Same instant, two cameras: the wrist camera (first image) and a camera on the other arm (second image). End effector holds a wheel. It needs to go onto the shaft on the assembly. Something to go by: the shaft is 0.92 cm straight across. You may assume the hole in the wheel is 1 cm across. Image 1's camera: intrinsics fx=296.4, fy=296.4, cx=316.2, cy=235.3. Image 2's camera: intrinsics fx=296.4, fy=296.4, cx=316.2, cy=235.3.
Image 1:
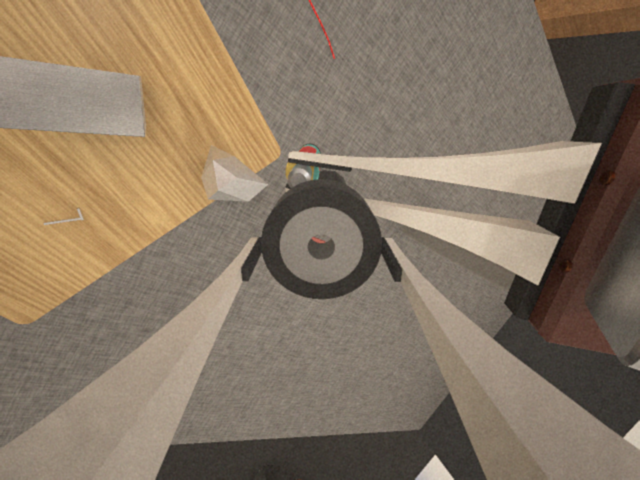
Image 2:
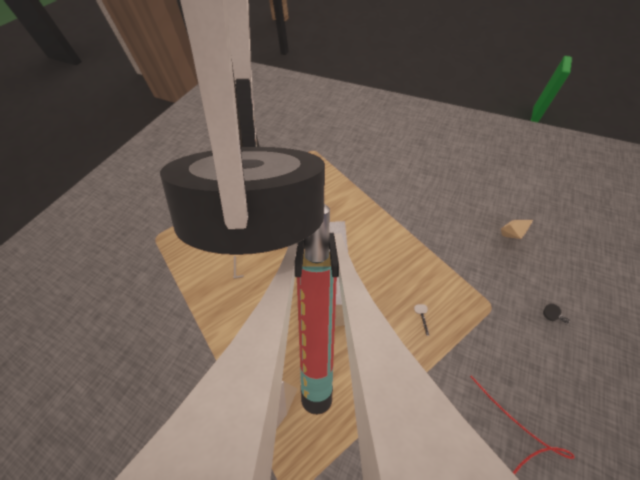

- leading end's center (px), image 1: (321, 231)
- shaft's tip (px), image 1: (298, 180)
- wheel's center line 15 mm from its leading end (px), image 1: (321, 245)
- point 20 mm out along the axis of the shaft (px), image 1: (293, 191)
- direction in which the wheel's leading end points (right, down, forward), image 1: [0.02, -0.35, 0.94]
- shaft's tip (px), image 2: (316, 205)
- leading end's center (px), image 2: (252, 217)
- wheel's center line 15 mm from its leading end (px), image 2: (247, 169)
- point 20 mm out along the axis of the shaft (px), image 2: (316, 145)
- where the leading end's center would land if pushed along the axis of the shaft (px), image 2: (252, 219)
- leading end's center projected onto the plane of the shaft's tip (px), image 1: (321, 231)
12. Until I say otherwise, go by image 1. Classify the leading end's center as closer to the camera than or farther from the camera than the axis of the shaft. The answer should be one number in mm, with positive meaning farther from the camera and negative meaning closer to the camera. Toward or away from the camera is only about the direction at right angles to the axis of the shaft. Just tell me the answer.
19
